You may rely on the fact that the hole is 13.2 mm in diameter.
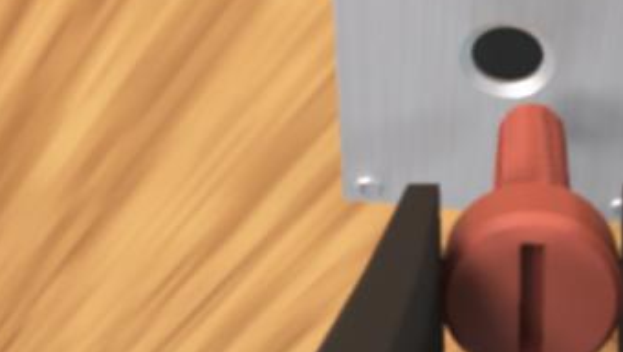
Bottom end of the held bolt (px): [531, 133]
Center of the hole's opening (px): [507, 60]

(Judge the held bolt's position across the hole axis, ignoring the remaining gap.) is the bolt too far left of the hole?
no

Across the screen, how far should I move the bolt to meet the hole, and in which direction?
5.1 mm to the left
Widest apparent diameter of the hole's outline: 73 px
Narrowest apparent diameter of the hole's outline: 58 px
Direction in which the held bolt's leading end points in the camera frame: [0.00, -0.35, 0.94]
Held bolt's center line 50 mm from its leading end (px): [531, 264]

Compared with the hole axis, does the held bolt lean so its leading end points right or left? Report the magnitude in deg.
Left, 0.5 deg

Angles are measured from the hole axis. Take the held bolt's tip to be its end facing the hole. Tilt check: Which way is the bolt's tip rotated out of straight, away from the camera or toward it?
The tip is rotated 22.1° away from the camera.

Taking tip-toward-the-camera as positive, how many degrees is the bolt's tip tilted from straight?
-22.1 degrees

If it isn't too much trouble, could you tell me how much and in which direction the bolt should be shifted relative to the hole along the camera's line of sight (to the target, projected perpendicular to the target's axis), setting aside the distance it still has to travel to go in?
6.0 mm toward the camera

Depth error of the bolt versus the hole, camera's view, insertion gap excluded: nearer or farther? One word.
farther
